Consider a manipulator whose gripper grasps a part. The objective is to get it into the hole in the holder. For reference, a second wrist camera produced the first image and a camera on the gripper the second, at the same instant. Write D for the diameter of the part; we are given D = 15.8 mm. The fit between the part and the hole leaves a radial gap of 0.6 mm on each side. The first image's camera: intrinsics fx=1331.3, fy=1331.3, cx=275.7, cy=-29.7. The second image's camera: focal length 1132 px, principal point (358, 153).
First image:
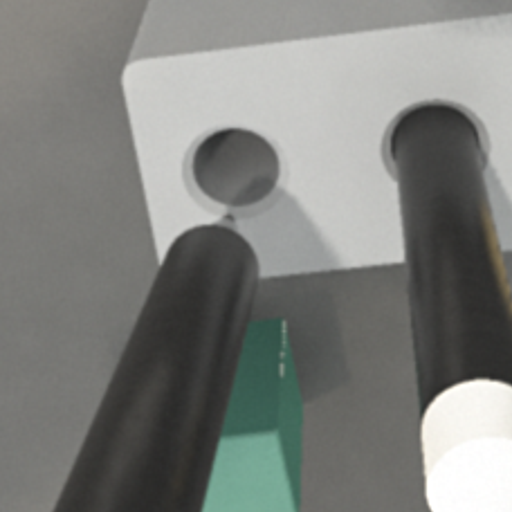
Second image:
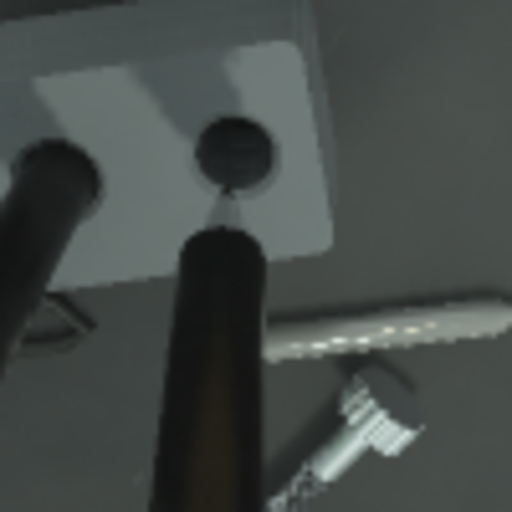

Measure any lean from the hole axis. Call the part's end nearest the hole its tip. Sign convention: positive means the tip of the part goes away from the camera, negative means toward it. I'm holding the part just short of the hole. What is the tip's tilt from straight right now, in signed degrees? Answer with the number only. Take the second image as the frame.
-9
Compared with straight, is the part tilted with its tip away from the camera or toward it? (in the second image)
It's tilted with its tip toward the camera.
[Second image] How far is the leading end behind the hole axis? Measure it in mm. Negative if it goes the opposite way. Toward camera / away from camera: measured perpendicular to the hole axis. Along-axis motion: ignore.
0
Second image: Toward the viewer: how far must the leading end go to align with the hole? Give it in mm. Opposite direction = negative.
0
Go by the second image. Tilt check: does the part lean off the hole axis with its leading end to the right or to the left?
Left
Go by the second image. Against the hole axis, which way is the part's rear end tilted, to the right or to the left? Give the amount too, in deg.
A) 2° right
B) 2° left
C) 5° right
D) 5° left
C
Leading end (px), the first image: (229, 218)
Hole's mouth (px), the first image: (235, 172)
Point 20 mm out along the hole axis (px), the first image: (228, 225)
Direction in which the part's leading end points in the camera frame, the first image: [0.08, -0.17, 0.98]
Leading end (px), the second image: (226, 188)
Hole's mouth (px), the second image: (234, 157)
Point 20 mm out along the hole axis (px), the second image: (225, 195)
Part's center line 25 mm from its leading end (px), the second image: (221, 264)
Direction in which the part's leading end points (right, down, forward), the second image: [-0.06, -0.53, 0.85]
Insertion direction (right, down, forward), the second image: [-0.02, -0.37, 0.93]
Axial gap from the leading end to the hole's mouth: 17 mm
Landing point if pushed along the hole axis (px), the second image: (234, 156)
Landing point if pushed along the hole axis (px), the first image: (235, 173)
